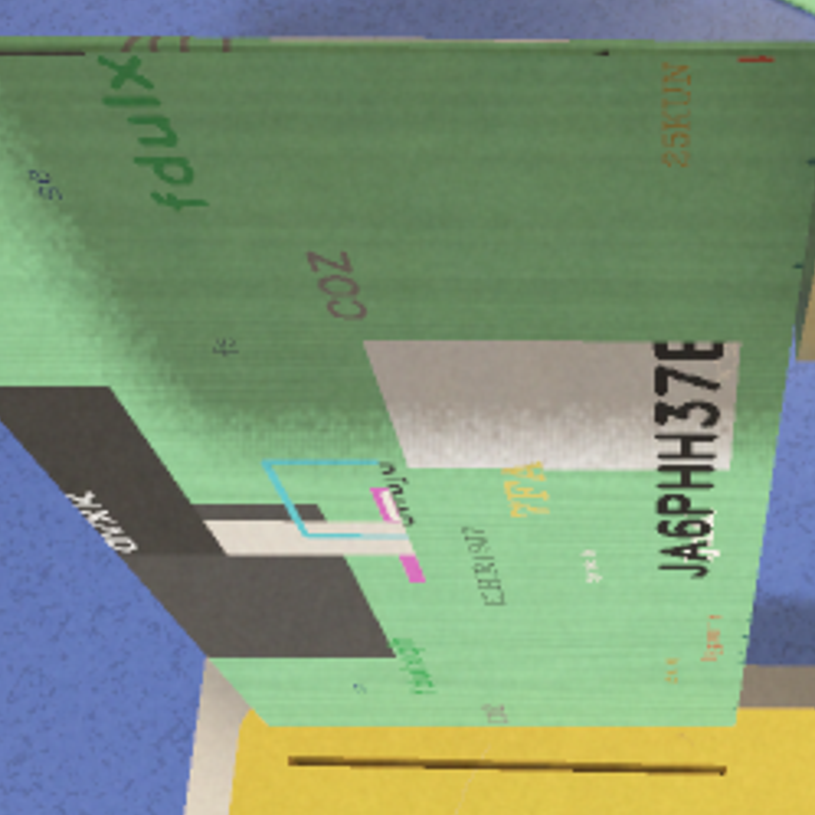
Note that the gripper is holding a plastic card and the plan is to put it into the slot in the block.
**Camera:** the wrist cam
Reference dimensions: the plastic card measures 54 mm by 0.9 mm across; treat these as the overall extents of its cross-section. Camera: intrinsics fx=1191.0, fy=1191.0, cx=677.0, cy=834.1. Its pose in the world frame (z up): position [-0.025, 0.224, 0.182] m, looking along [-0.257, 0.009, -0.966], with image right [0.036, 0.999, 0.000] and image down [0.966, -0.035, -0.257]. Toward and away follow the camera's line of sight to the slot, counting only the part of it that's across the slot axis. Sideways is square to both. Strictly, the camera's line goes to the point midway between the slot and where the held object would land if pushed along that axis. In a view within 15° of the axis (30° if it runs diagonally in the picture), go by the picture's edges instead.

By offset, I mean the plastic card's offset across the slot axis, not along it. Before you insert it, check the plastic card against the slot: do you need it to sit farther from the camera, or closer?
Closer
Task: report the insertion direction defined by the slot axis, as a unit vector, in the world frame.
[0.00, 0.00, -1.00]
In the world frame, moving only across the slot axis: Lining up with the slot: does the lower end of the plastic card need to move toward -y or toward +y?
-y
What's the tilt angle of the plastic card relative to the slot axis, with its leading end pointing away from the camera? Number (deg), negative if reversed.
-1
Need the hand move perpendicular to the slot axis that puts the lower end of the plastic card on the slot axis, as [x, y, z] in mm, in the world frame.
[1.6, -0.9, 0.0]
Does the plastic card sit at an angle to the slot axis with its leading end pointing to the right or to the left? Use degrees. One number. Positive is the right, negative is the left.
-1
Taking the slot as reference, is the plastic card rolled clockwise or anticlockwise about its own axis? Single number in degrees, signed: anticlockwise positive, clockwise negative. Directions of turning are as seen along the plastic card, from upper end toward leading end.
1
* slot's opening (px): (506, 765)
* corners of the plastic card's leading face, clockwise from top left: (280, 719), (722, 720), (722, 727), (280, 726)
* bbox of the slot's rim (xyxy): [295, 755, 717, 774]
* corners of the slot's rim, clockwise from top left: (296, 755), (717, 765), (717, 774), (295, 765)
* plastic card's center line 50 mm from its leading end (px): (413, 479)
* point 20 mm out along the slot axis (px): (480, 707)
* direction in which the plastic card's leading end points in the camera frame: [-0.01, 0.28, 0.96]
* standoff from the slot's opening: 10.4 mm
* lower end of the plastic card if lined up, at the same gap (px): (494, 737)
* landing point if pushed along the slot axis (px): (513, 752)
